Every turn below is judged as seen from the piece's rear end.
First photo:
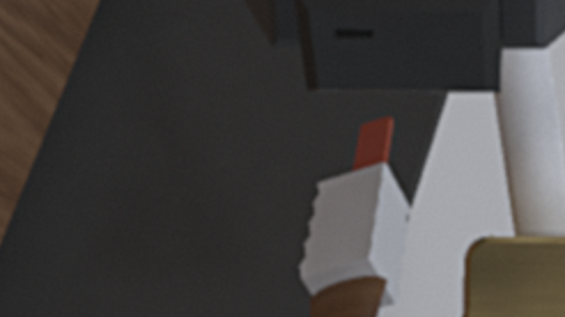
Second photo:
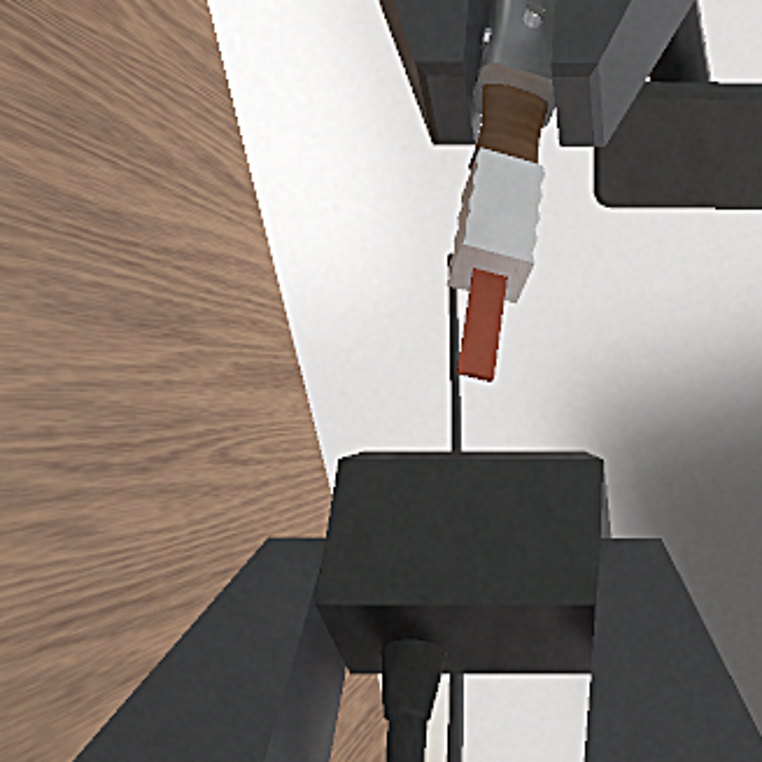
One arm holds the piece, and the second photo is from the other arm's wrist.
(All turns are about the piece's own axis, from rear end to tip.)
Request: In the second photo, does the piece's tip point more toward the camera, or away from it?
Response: Toward

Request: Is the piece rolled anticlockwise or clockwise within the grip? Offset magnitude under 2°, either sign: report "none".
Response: Anticlockwise
